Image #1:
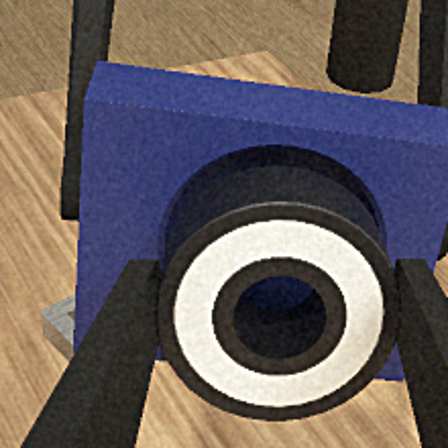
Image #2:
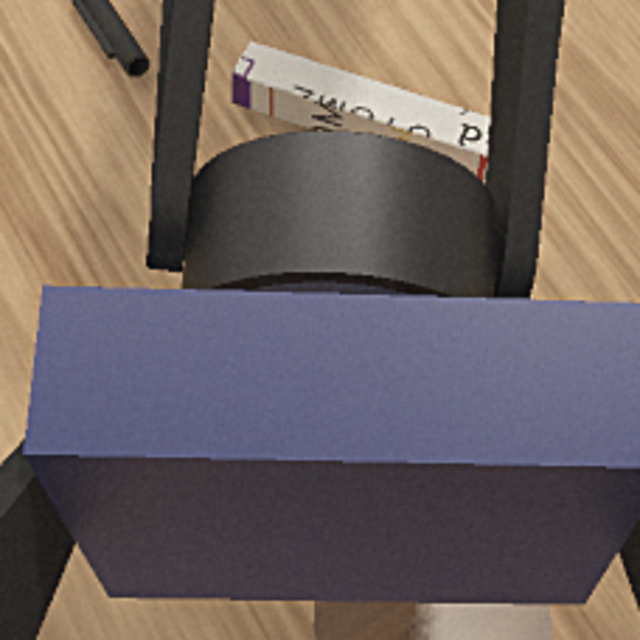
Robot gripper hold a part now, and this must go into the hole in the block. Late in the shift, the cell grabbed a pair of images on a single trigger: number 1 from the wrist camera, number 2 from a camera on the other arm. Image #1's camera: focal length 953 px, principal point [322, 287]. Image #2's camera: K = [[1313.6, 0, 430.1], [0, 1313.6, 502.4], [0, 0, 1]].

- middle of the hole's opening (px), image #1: [273, 251]
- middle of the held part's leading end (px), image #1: [275, 272]
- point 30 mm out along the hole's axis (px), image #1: [281, 346]
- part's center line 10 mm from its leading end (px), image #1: [277, 297]
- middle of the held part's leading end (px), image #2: [337, 336]
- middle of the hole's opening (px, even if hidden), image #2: [336, 392]
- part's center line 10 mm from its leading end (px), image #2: [341, 262]
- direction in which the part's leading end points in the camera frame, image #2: [-0.03, 0.97, -0.24]
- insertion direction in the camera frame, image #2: [0.00, 0.94, -0.35]
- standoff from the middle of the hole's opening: 8 mm
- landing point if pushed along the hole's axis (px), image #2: [336, 392]
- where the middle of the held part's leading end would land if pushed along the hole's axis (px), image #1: [273, 250]

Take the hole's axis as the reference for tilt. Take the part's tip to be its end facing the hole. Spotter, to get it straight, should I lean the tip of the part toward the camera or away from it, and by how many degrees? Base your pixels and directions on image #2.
Toward the camera, 6°

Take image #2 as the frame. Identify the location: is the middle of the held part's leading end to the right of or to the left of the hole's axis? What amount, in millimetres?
0 mm

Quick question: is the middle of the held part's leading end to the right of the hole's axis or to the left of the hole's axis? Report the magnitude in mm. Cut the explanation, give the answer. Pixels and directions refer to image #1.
0 mm
